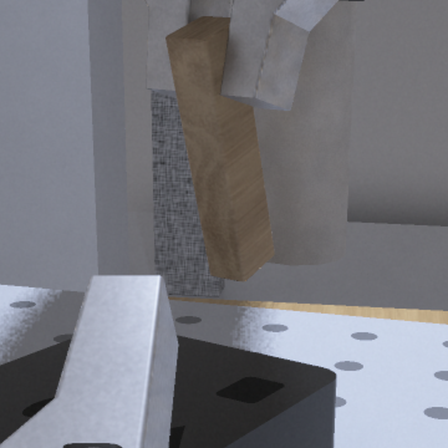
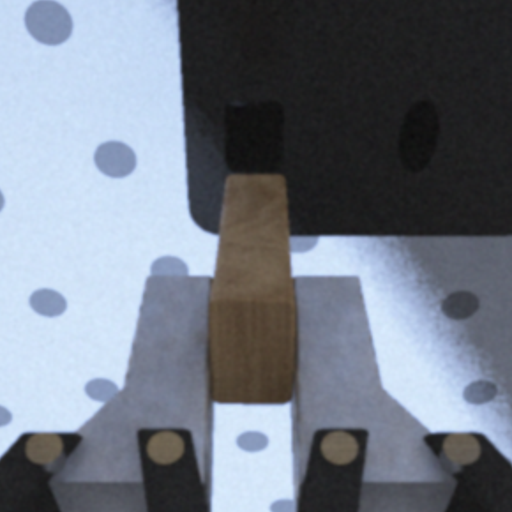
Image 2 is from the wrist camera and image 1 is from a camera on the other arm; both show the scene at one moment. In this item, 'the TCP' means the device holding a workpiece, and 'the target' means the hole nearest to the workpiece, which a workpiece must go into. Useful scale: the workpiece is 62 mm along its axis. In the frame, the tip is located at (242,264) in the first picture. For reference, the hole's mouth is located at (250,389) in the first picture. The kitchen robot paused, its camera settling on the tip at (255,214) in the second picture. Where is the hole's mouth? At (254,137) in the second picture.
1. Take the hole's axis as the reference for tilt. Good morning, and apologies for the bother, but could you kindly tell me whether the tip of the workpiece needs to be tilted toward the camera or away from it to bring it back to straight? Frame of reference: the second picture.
Toward
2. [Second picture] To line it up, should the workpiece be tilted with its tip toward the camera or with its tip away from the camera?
Tilt it 17° with its tip toward the camera.
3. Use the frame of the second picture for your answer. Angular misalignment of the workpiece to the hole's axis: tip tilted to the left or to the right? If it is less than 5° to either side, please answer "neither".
neither
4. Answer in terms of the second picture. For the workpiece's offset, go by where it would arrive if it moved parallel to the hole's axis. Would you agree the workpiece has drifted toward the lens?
Yes
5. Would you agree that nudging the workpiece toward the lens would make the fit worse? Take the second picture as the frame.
Yes
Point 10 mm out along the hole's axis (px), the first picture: (251,355)
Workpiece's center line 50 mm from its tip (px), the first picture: (211,77)
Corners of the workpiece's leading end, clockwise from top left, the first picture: (208,276), (241,247), (276,253), (245,283)
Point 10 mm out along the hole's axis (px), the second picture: (254,161)
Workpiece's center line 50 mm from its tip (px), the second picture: (252,318)
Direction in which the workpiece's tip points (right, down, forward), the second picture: [0.02, -0.44, 0.90]
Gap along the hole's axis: 36.0 mm
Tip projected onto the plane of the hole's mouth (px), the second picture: (255,121)
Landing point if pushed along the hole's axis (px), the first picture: (241,393)
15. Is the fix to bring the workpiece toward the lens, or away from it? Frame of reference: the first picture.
Away from the lens, 3.4 mm.
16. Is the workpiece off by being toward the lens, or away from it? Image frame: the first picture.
Toward the lens, 3.4 mm.
